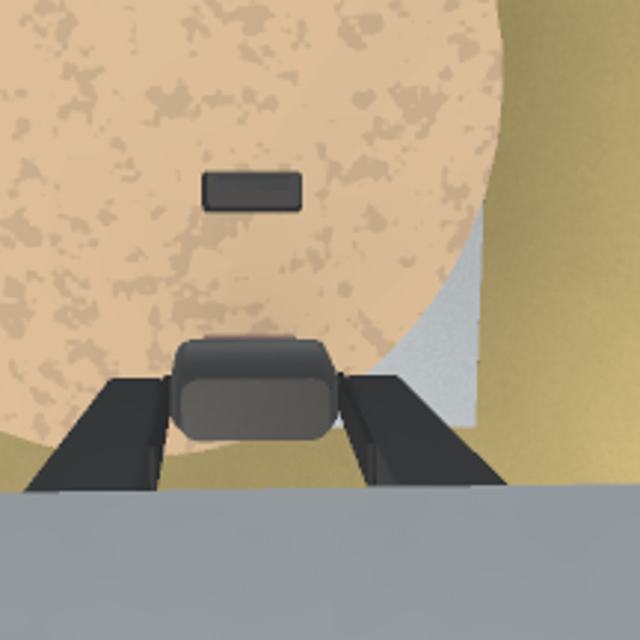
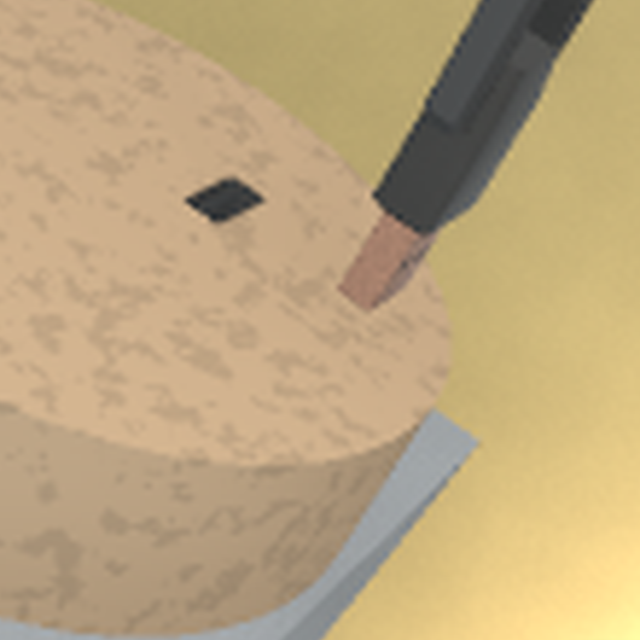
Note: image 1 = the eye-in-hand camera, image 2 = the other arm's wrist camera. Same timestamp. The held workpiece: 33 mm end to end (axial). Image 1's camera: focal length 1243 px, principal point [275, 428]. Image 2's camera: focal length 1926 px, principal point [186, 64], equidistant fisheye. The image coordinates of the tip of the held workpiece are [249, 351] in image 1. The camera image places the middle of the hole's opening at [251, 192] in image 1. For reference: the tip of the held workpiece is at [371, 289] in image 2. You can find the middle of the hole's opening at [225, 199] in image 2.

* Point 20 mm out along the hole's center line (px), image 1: [246, 202]
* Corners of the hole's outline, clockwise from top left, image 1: [201, 171], [301, 171], [301, 213], [202, 213]
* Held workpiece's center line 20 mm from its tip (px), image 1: [253, 384]
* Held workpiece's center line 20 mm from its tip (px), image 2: [458, 144]
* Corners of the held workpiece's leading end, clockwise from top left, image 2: [335, 290], [374, 266], [406, 288], [368, 313]
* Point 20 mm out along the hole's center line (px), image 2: [301, 57]
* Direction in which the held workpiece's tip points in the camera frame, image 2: [-0.44, 0.83, 0.35]
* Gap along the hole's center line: 2 mm
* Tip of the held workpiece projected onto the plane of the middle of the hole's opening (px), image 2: [364, 301]
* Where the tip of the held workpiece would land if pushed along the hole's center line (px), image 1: [250, 349]

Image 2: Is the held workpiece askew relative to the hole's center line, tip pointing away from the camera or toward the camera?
Toward

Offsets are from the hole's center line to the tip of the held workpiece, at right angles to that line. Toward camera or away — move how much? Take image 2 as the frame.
5 mm away from the camera.

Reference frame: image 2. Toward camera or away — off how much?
5 mm toward the camera.

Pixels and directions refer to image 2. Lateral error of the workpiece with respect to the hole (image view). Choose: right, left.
Right

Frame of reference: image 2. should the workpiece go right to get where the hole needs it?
no
